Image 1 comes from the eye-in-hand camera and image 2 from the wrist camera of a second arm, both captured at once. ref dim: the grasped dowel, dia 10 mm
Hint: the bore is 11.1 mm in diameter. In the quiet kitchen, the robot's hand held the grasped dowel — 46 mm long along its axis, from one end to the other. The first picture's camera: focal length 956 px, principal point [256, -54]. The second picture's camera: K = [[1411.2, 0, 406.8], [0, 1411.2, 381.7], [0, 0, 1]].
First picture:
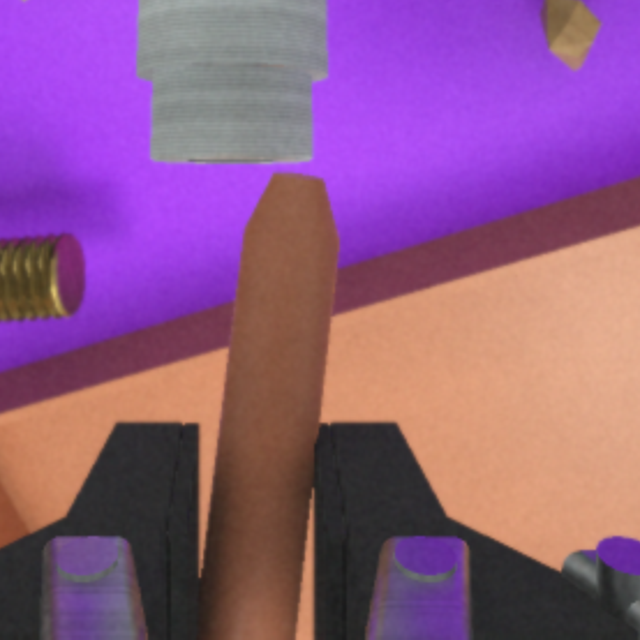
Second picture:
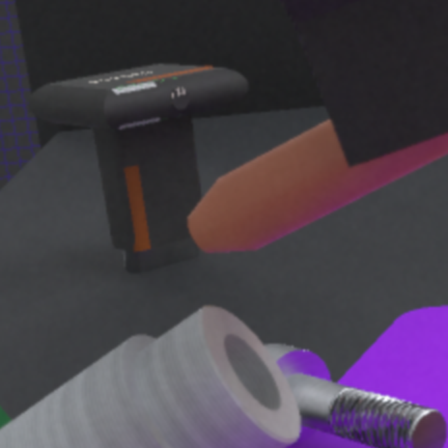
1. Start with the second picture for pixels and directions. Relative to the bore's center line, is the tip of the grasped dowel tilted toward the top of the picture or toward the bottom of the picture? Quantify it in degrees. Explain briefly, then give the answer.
Tip at [200, 233]
20 mm back along its center line: [333, 164]
If it were straight, that would be at [327, 142]
The difference has a component of 22.1 px toward the bottom of the picture
At about 8.32 px/mm, that's 22.1 / 8.32 = 2.7 mm
Its tail end leans asin(2.7 / 20) = 8° that way, so its tip points toward the top of the picture
Final answer: 8° up
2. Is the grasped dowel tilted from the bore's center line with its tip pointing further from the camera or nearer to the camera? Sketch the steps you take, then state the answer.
If it were straight, the grasped dowel would be seen about 72° from end-on
It's seen about 64° from end-on
Its tail end leans 72 - 64 = 8° nearer to the camera, so its tip points further from the camera
Final answer: further
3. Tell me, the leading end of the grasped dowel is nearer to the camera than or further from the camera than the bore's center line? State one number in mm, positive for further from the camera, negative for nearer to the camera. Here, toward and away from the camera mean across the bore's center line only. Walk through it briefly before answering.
The second picture: tip at [200, 233], bore at [252, 372]
The first picture: tip at [298, 175], bore at [231, 160]
Let g be the gap along the axis, d the offset away from the second picture's camera, and s the offset downward in the second picture
s ≈ -17.7 mm
In the second picture it looks 4.4 mm out along the axis: 0.94 g + 0.33 d + 0.02 s = 4.4
In the first picture it looks 6.9 mm across the axis (right is positive): 1.0 d + 0.05 s = 6.9
Solving: g = 2.3 mm, d = 7.8 mm
Final answer: 7.8
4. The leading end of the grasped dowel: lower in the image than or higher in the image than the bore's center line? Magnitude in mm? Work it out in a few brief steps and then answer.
Tip at [200, 233], bore at [252, 372]
Gap along the axis ≈ 2.3 mm
Pushed straight in, it lands at [187, 243]
Its miss has a component of 143.4 px toward the top of the picture
Scale that way ≈ 8.09 px/mm
Offset = 143.4 / 8.09 = 17.7 mm
Final answer: 17.7 mm higher
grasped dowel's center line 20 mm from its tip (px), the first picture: [275, 377]
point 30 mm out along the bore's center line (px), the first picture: [230, 430]
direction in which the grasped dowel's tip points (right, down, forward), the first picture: [0.13, -0.98, 0.12]
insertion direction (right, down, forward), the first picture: [0.00, -0.97, 0.26]
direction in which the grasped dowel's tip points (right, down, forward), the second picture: [-0.86, 0.38, 0.35]
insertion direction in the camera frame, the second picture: [-0.81, 0.53, 0.25]
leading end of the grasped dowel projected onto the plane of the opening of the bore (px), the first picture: [298, 153]
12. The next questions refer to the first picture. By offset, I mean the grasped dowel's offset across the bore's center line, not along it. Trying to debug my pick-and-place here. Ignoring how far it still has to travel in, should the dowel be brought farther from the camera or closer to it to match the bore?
Farther
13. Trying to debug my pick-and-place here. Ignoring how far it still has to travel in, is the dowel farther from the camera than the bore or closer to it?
Closer
